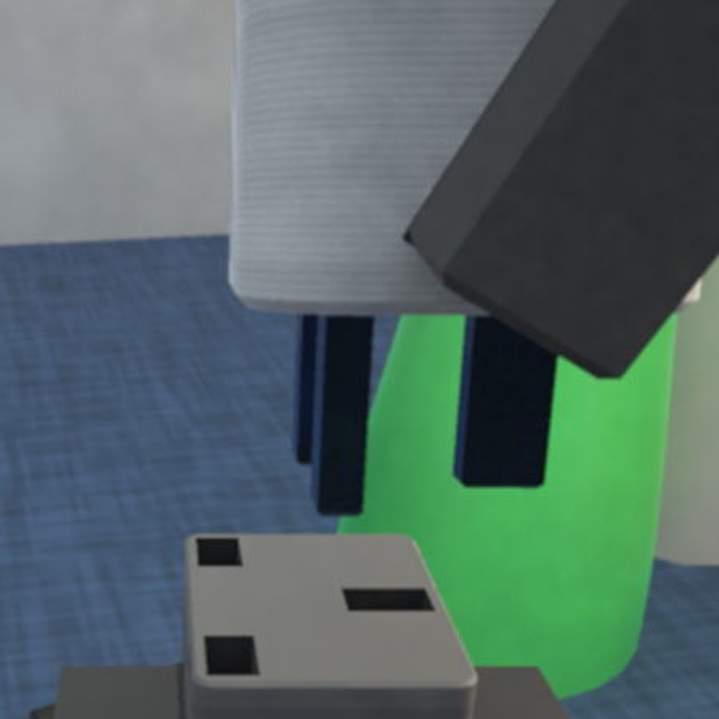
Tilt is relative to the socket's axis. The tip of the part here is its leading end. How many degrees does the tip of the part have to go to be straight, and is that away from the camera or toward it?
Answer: 10°, away from the camera
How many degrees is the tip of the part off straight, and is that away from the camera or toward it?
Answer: 10°, toward the camera
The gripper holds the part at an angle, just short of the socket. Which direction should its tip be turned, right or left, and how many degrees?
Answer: Left, 2 degrees
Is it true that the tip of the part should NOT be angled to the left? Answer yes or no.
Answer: no
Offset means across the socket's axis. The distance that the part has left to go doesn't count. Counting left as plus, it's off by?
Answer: -9.2 mm
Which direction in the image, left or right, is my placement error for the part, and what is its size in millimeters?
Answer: Right, 9.2 mm
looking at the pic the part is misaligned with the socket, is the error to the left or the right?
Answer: to the right
